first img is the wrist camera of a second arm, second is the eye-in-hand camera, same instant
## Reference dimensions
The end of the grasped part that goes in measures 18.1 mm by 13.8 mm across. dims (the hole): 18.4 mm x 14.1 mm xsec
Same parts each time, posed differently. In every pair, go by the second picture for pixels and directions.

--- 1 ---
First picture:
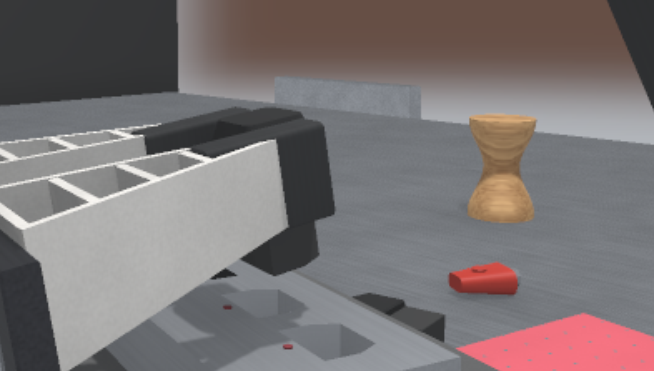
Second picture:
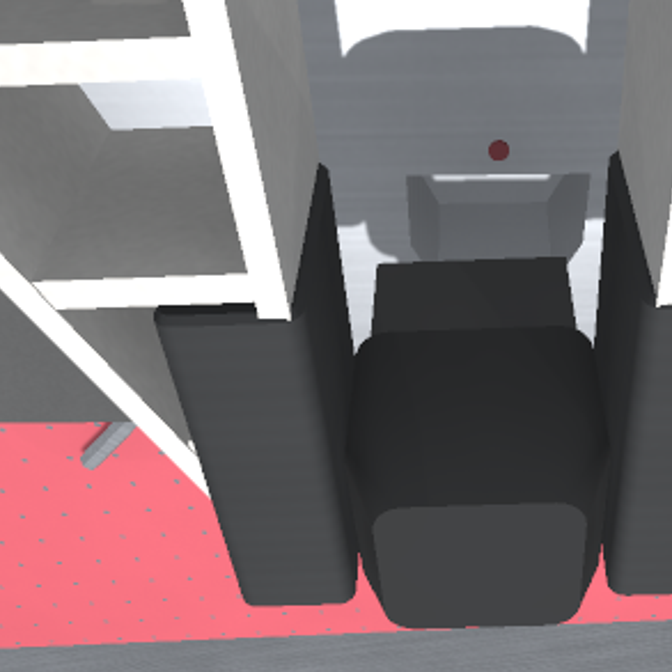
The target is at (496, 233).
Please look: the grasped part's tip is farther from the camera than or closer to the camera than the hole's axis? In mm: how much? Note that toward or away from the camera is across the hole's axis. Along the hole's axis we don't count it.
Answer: 2.1 mm farther
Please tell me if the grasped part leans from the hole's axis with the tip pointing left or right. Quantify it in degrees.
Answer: 1° left
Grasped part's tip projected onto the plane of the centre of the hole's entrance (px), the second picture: (471, 250)

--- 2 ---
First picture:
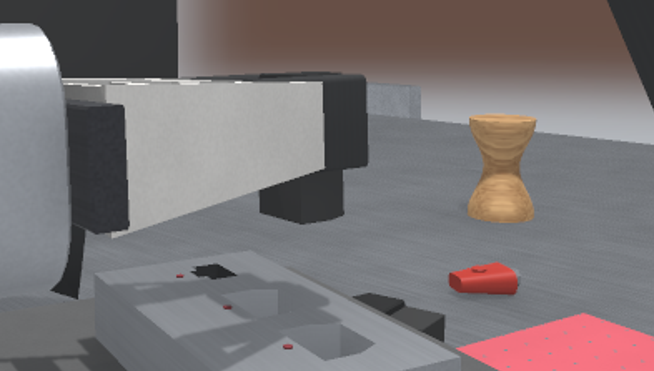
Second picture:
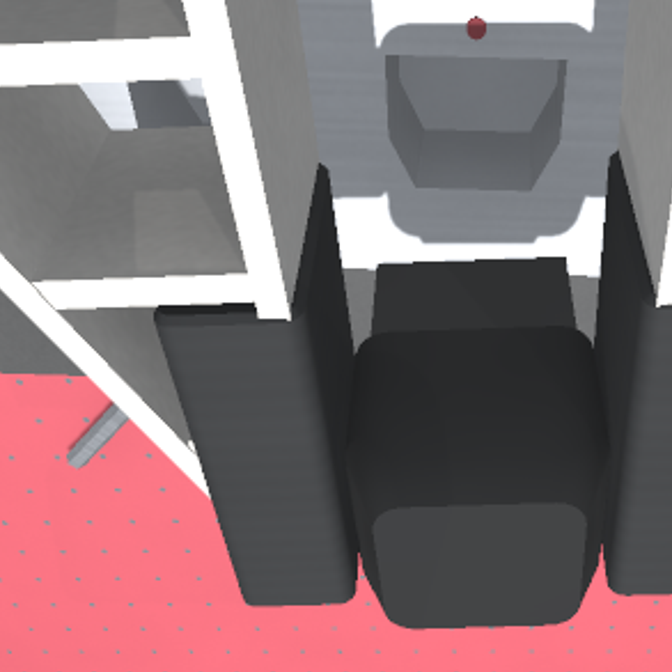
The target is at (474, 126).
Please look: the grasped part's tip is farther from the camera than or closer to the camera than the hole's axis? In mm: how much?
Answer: 11.0 mm farther
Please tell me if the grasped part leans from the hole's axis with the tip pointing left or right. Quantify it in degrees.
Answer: 3° left
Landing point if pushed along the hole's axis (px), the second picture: (478, 222)
